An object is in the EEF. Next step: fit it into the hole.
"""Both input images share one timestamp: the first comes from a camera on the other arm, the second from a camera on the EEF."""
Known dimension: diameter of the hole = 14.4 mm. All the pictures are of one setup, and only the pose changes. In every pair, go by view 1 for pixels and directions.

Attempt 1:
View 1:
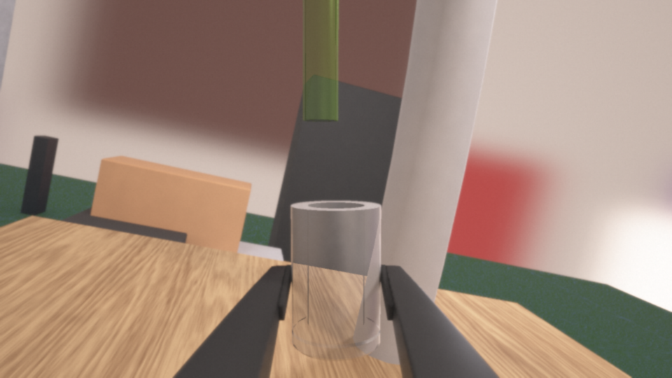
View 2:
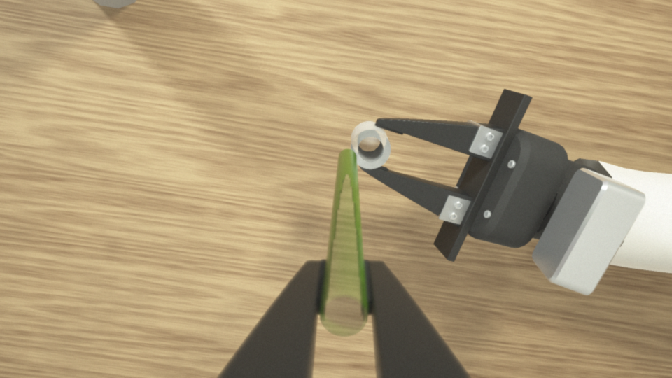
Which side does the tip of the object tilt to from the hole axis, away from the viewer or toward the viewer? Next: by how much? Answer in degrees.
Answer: Away, 1 deg

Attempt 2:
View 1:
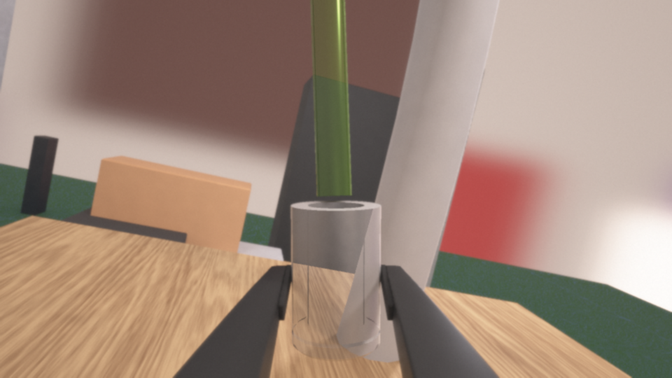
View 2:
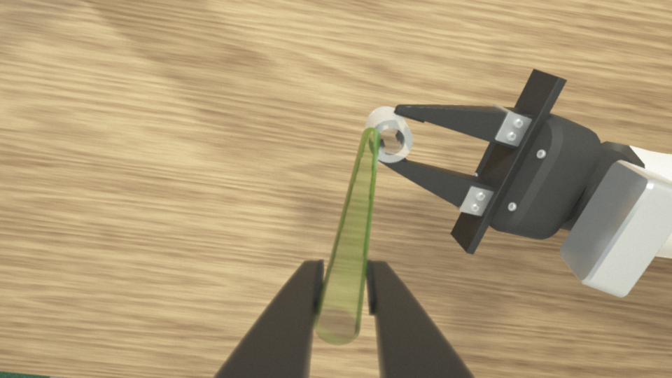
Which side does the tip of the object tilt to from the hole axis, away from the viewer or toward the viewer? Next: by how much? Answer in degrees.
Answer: Toward, 5 deg

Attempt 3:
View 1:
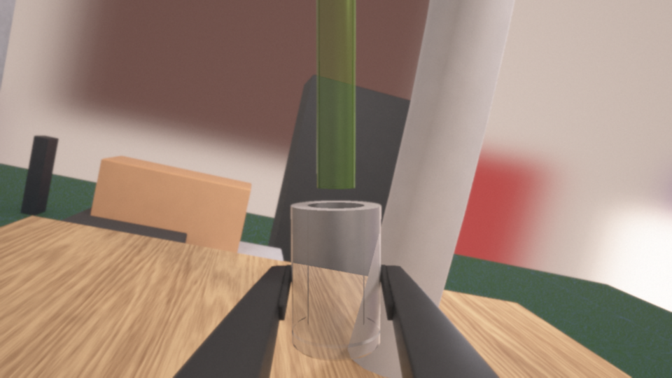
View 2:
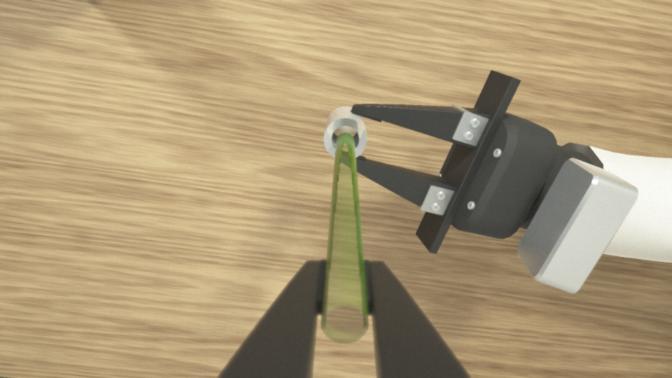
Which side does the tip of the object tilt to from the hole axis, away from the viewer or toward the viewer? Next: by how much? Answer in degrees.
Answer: 0 deg

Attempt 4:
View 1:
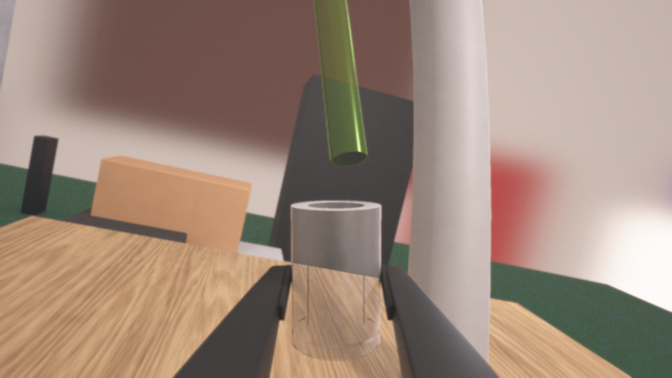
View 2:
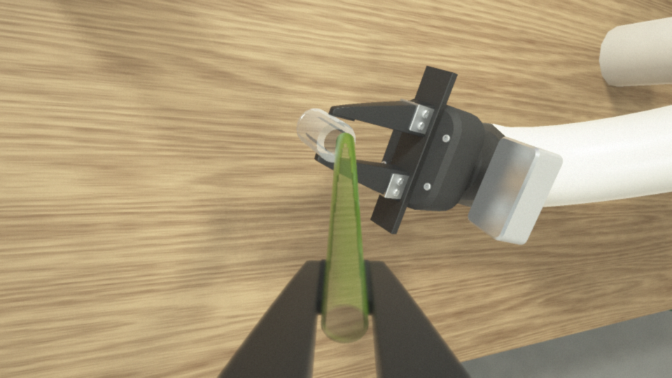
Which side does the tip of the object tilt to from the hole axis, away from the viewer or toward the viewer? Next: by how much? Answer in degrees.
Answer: Toward, 24 deg

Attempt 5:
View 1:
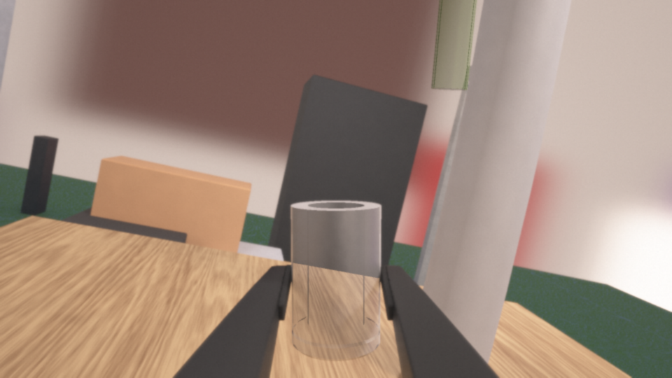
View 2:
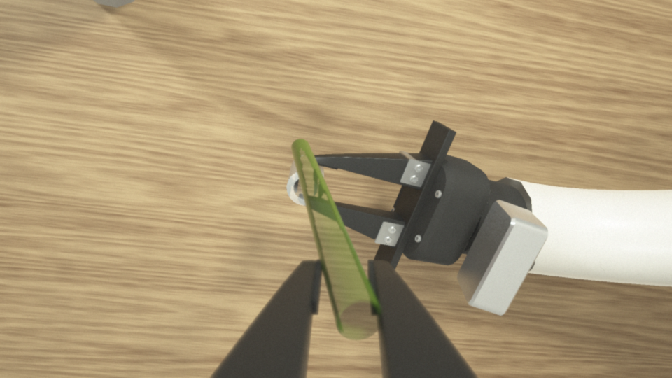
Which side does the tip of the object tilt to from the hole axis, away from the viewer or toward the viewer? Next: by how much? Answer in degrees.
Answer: Away, 6 deg
